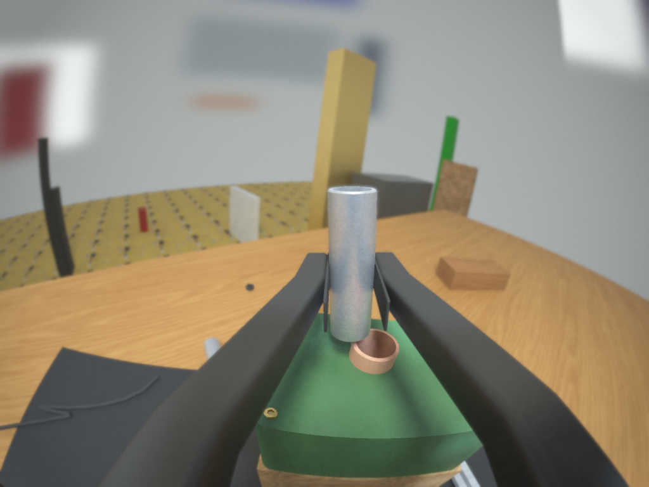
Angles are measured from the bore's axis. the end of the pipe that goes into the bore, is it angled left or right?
right
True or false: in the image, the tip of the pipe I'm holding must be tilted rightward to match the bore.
False
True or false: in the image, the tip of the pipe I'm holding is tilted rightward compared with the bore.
True
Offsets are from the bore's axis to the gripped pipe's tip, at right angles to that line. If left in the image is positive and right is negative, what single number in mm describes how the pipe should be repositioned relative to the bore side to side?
-12.0 mm
